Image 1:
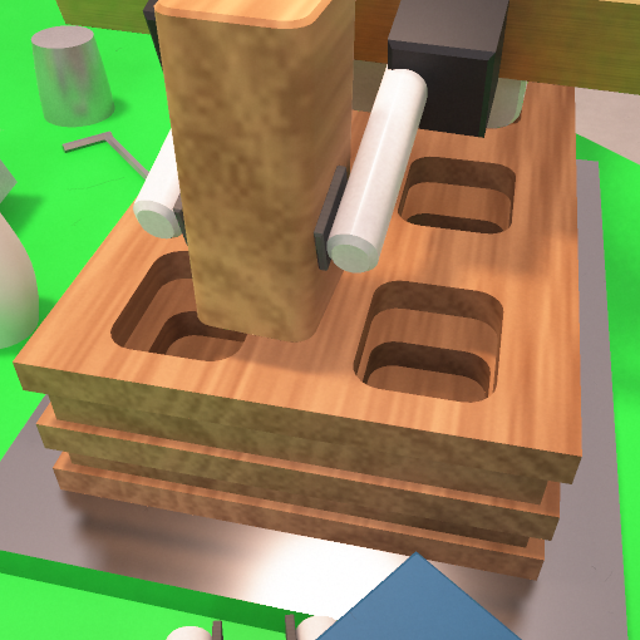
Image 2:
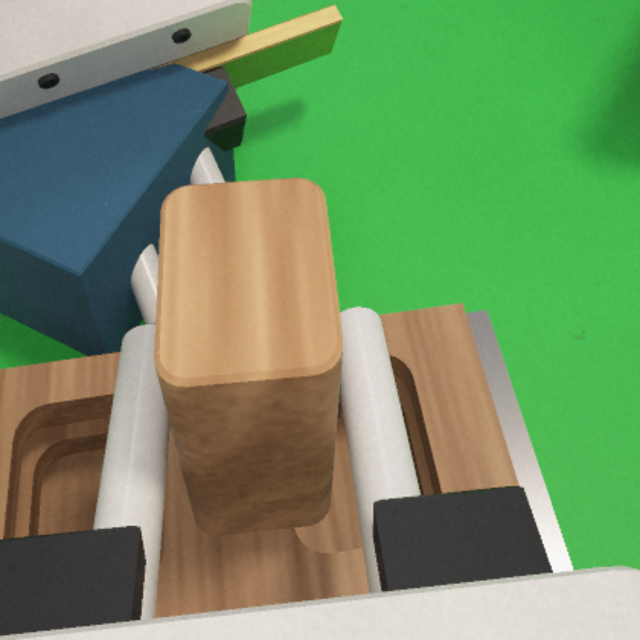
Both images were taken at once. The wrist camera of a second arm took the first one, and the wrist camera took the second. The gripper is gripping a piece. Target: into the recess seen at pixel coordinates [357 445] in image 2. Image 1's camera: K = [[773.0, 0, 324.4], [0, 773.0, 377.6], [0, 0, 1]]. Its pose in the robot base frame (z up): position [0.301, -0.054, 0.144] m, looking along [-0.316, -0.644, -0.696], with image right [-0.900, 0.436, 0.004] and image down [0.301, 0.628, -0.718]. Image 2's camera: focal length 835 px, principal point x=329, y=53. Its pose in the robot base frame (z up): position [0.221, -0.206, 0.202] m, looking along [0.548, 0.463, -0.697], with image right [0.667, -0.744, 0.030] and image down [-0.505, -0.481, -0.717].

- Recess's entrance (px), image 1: x=195, y=301
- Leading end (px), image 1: x=275, y=289
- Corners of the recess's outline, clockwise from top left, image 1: x=163, y=247, x=279, y=263, x=233, y=365, x=100, y=344
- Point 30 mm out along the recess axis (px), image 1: x=175, y=165
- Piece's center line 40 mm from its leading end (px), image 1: x=265, y=81
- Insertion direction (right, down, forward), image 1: [0.00, 0.72, 0.70]
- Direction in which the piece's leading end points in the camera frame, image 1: [-0.01, 0.71, 0.70]
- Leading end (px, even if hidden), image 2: x=259, y=440
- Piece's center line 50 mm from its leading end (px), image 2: x=247, y=286
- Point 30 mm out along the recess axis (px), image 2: x=367, y=369
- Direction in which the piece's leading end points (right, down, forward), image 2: [-0.03, 0.72, 0.69]
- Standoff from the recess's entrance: 6.8 mm
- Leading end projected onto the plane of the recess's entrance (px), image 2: x=261, y=455
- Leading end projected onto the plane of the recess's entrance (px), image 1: x=276, y=316
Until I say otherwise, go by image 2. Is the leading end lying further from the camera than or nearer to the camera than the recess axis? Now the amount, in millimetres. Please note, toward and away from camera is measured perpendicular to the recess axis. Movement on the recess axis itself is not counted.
Nearer, 2.2 mm
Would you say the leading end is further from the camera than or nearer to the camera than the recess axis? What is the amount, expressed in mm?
Nearer, 2.2 mm
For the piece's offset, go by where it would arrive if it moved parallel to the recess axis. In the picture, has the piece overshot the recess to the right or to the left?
It has overshot to the left.
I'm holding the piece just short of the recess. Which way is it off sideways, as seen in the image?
Left.
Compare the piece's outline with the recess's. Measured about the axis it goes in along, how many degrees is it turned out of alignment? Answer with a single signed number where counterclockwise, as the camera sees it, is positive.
-4 degrees
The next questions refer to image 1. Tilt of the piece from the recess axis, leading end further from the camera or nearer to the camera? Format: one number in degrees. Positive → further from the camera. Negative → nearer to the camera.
0
